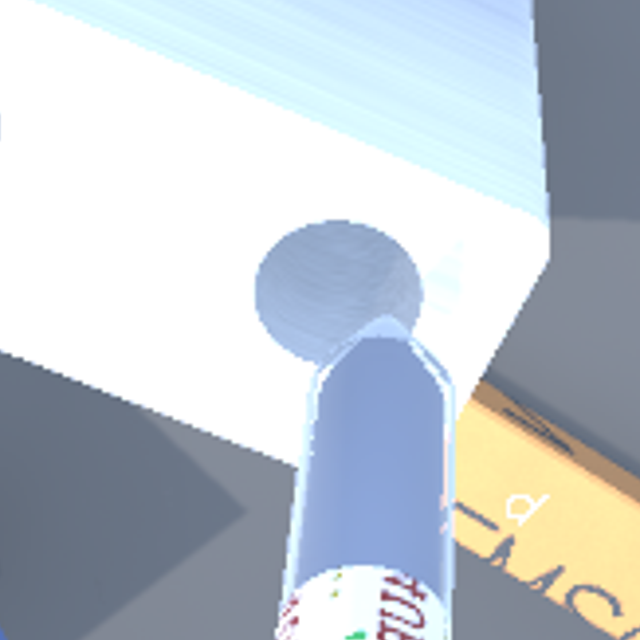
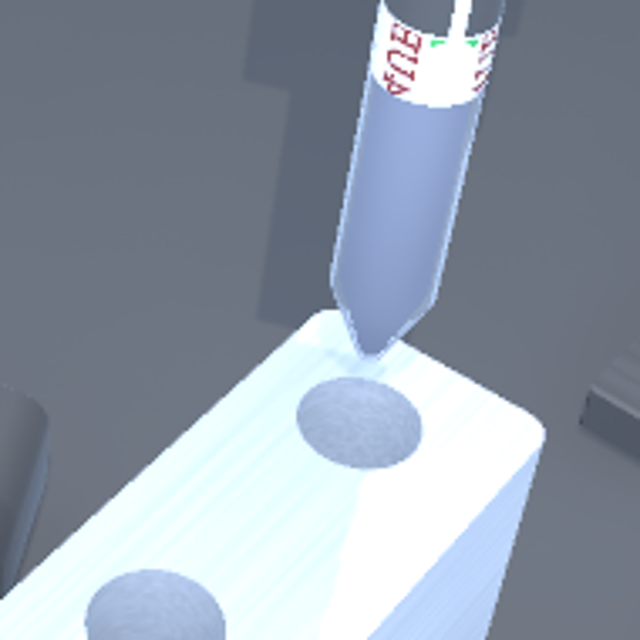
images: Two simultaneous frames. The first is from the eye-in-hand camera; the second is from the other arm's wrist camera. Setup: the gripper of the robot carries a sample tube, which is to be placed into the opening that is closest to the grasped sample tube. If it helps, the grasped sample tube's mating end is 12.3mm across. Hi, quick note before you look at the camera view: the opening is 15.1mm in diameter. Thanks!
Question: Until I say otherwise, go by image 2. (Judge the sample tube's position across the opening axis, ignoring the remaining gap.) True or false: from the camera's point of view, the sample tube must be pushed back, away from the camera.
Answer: False
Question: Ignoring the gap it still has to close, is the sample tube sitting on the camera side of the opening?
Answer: No
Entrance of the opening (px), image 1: (338, 295)
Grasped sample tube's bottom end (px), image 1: (386, 331)
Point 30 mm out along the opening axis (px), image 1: (324, 486)
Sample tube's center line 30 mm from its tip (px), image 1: (372, 535)
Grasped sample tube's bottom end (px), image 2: (369, 352)
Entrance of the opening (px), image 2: (359, 422)
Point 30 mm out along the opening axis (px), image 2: (399, 232)
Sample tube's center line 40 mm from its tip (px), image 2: (424, 86)
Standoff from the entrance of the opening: 7.2 mm
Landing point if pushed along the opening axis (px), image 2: (360, 395)
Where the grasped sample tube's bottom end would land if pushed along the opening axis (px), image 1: (388, 290)
